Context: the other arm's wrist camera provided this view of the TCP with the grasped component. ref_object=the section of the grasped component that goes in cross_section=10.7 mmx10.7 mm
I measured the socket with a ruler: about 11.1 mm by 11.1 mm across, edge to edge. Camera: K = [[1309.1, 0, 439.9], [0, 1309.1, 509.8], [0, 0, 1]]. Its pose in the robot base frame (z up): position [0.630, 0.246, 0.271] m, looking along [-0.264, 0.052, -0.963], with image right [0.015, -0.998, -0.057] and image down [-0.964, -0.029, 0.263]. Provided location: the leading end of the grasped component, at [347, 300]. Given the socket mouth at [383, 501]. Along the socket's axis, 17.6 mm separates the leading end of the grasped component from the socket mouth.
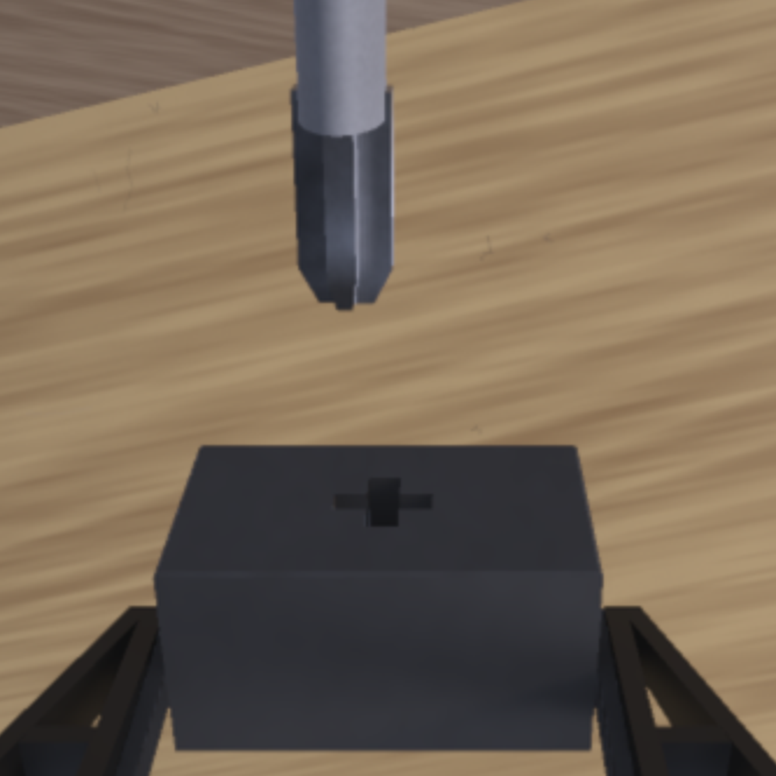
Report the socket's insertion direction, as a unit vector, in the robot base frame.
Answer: [-0.97, 0.00, -0.25]
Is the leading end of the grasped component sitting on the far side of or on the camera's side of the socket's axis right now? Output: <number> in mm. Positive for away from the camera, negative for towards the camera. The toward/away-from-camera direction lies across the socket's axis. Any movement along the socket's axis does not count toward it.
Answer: 16.1
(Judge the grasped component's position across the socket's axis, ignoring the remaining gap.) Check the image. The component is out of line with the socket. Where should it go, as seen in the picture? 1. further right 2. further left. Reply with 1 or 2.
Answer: 1
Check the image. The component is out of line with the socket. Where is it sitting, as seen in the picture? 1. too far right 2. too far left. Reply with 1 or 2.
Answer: 2
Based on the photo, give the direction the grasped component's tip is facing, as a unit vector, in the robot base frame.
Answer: [-0.97, 0.01, -0.24]
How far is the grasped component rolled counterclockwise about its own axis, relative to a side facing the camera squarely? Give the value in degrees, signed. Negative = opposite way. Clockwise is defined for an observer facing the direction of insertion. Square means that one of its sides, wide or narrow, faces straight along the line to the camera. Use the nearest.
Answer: -6
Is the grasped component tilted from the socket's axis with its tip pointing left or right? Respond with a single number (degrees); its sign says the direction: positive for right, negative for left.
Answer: -1
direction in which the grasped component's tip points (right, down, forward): [-0.01, 0.87, 0.49]
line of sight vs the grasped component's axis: 70 degrees
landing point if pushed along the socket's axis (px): [352, 438]
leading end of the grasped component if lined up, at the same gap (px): [379, 354]
